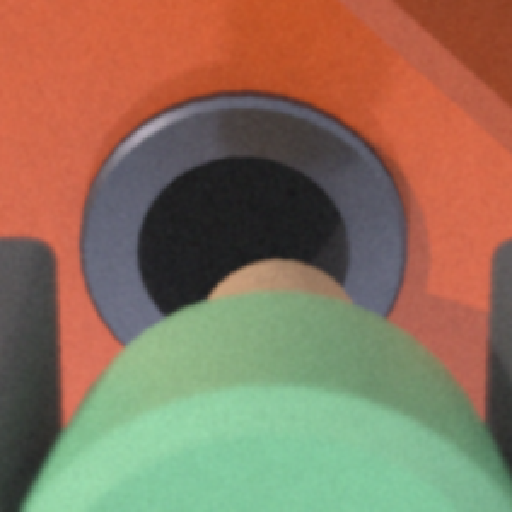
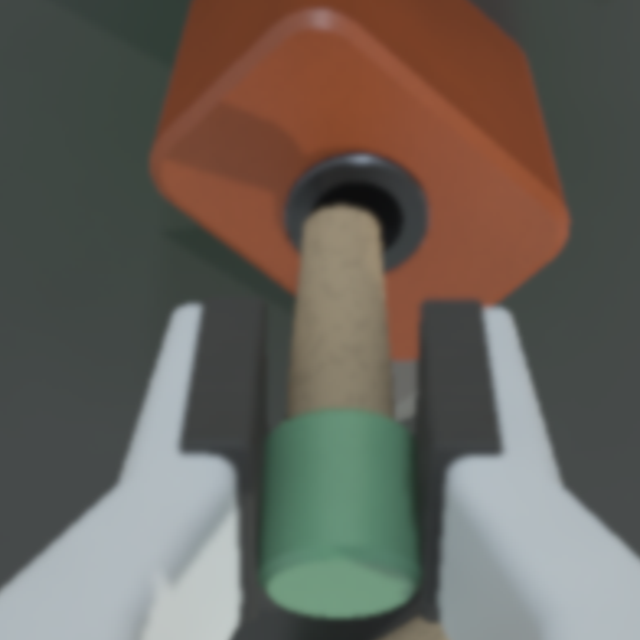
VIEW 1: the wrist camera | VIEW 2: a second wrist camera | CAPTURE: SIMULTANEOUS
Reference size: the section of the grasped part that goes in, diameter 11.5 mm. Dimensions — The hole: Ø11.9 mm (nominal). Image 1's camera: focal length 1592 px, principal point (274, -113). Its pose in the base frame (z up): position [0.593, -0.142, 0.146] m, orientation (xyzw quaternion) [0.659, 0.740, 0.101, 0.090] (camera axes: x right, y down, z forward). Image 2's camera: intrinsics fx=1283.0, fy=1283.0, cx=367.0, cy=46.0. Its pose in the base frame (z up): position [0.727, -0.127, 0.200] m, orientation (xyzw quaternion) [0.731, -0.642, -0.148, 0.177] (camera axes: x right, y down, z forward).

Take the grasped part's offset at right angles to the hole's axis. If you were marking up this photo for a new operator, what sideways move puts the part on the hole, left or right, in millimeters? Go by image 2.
Right, 2 mm
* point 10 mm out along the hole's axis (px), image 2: (357, 268)
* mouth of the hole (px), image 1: (243, 254)
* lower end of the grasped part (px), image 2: (341, 230)
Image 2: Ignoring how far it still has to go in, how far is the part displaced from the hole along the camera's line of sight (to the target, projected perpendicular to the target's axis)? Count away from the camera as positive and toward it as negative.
-2 mm
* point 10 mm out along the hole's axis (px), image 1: (239, 353)
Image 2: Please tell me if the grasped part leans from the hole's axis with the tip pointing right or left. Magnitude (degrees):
left, 0.3 degrees
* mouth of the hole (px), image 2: (357, 220)
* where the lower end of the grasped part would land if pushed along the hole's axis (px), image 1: (279, 292)
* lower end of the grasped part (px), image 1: (279, 346)
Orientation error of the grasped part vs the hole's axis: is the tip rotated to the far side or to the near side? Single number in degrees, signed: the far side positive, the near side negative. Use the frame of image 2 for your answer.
-19.3
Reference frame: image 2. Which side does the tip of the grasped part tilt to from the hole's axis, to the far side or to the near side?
near side
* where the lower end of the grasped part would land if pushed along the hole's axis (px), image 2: (341, 204)
